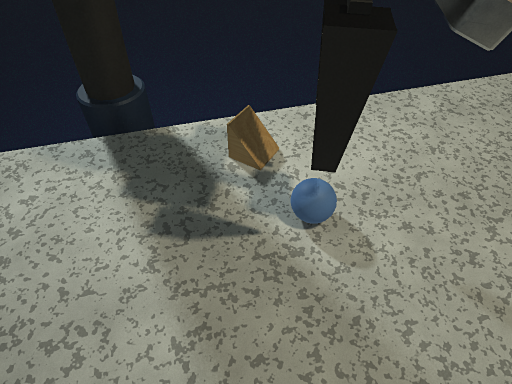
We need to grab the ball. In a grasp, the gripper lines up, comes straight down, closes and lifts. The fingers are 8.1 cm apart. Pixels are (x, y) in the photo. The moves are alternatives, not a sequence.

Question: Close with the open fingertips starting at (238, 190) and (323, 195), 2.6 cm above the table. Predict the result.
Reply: A finger hits the ball on the way in.

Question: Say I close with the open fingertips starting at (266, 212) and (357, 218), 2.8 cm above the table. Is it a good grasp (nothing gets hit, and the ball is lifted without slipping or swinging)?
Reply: No.

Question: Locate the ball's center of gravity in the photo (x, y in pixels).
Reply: (313, 200)

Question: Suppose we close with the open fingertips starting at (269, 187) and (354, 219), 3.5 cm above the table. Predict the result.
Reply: It slips out of the fingers as they lift.

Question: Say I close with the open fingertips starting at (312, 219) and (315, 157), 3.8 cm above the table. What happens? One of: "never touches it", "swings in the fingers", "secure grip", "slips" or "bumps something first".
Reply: slips
